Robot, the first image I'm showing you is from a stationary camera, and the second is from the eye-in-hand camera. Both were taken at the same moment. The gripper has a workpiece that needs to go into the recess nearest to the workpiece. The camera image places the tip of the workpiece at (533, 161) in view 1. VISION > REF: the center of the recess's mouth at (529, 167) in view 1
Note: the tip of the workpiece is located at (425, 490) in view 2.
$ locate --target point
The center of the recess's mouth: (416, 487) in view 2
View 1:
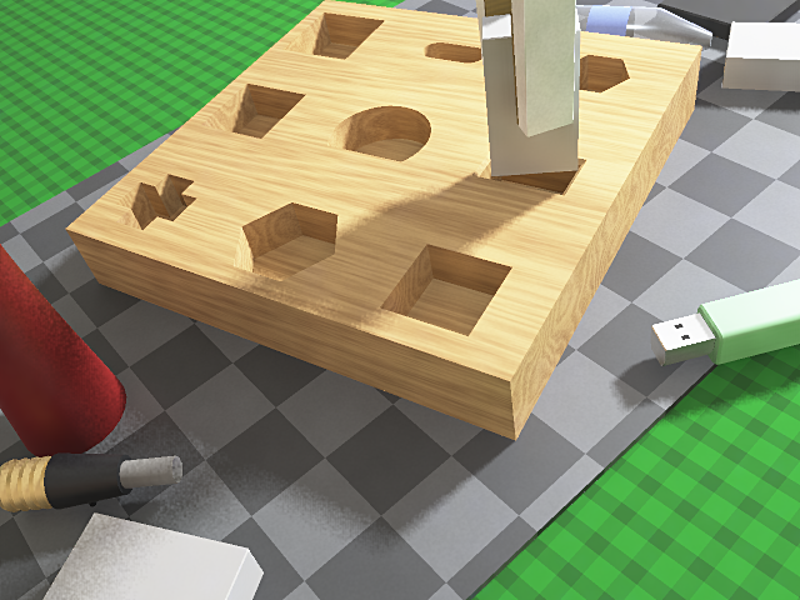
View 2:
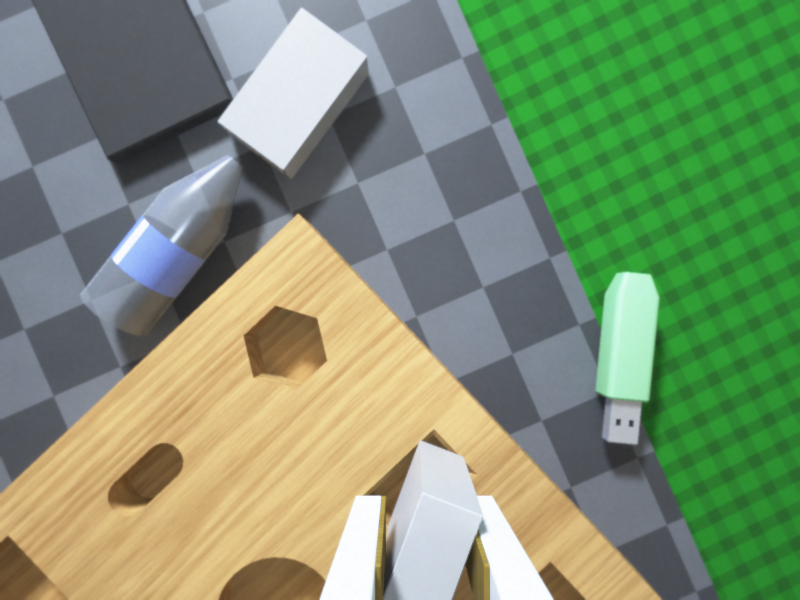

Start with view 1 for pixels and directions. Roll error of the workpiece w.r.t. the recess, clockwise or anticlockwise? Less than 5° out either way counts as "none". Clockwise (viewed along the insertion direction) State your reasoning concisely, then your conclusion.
Across its tip, its midline runs from (491, 164) to (575, 158)
Matched to the recess, that would run from (495, 153) to (573, 169)
So it's rolled about 26° anticlockwise
Answer: Anticlockwise
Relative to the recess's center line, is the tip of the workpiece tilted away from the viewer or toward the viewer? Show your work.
If it were straight, the workpiece would be seen about 53° from end-on
It's seen about 55° from end-on
Its back end leans 55 - 53 = 2° away from the viewer, so its tip points toward the viewer
Answer: Toward
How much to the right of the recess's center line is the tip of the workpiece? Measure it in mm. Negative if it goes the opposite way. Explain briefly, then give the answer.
Tip at (533, 161), recess at (529, 167)
Gap along the axis ≈ 3.2 mm
Pushed straight in, it lands at (533, 171)
Its miss has a component of 4.4 px to the right
Scale that way ≈ 3.83 px/mm
Offset = 4.4 / 3.83 = 1.1 mm
Answer: 1.1
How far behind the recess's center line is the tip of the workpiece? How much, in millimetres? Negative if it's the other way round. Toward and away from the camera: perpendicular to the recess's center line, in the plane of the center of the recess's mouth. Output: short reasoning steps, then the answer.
View 1: tip at (533, 161), recess at (529, 167)
View 2: tip at (425, 490), recess at (416, 487)
Let g be the gap along the axis, d the offset away from view 1's camera, and s the offset to the right in view 1
s ≈ 1.1 mm
In view 1 it looks 1.4 mm out along the axis: 0.79 g + 0.61 d = 1.4
In view 2 it looks 2.1 mm across the axis (right is positive): -0.9 d + 0.44 s = 2.1
Solving: g = 3.2 mm, d = -1.8 mm
Answer: -1.8
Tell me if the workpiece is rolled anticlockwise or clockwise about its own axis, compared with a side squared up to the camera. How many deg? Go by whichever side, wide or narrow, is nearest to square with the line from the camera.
Anticlockwise, 2°
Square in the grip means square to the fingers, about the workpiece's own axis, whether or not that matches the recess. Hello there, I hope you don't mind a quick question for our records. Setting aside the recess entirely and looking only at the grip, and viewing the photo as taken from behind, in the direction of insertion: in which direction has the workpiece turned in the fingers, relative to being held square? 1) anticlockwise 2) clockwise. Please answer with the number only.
2
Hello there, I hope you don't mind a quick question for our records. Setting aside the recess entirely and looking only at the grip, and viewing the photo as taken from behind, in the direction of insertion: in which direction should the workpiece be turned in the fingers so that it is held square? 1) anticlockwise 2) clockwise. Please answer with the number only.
1
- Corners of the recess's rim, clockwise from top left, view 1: (499, 145), (580, 161), (561, 191), (478, 173)
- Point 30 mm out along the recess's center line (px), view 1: (523, 67)
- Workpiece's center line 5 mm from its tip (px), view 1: (532, 145)
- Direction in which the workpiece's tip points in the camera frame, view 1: [0.14, 0.70, 0.70]
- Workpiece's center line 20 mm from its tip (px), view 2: (427, 523)
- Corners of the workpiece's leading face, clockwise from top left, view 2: (419, 439), (463, 456), (431, 542), (388, 525)
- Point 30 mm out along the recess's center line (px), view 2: (421, 543)
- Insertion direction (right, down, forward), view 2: [0.00, 0.00, 1.00]
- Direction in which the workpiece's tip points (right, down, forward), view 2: [0.03, 0.03, 1.00]
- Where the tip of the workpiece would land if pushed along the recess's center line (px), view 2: (425, 486)
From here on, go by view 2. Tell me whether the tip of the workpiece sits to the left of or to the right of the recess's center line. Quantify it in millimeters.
Right, 2.1 mm
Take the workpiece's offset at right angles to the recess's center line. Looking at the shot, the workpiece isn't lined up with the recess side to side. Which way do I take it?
Left
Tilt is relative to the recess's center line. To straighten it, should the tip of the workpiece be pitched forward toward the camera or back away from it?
The tip should be pitched forward toward the camera.
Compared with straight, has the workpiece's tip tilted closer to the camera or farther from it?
Farther from the camera.
